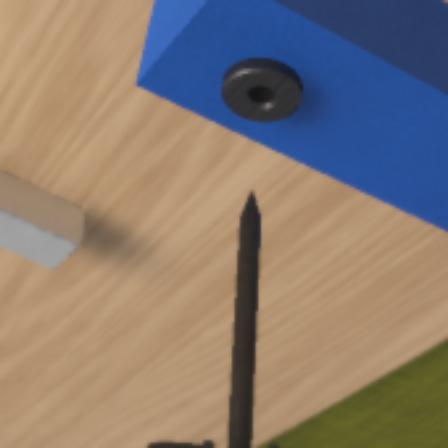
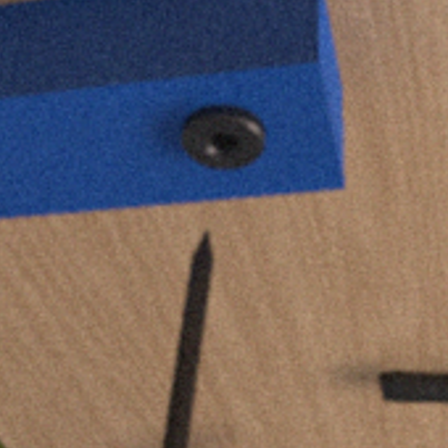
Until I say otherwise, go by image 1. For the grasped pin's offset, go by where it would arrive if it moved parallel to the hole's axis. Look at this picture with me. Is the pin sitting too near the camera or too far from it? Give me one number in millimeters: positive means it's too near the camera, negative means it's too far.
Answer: -1.6 mm
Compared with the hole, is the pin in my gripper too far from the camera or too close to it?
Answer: It's too far from the camera.
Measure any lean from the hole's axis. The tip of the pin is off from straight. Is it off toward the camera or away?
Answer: toward
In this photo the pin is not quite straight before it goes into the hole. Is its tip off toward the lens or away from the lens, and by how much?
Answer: Toward the lens, 2°
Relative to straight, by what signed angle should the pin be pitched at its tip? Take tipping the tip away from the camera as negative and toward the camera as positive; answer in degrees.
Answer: -2°
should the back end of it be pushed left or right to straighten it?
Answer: left
